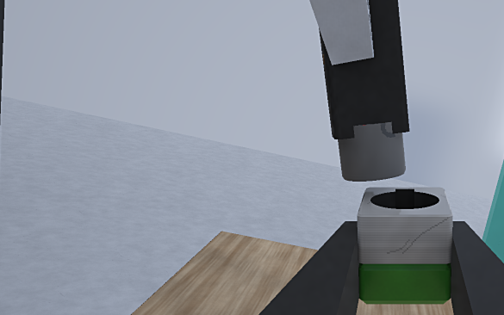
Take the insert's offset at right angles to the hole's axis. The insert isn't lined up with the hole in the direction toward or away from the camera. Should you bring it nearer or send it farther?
Nearer
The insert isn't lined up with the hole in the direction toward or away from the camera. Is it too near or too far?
Too far
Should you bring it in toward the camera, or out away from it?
In toward the camera
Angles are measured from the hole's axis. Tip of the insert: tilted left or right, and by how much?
Right by 5°
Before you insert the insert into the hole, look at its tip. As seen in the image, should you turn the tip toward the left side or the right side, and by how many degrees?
The left side, 5 degrees
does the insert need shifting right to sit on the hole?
yes
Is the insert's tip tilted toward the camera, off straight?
Yes.
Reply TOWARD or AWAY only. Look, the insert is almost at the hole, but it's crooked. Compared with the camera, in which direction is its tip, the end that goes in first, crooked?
TOWARD
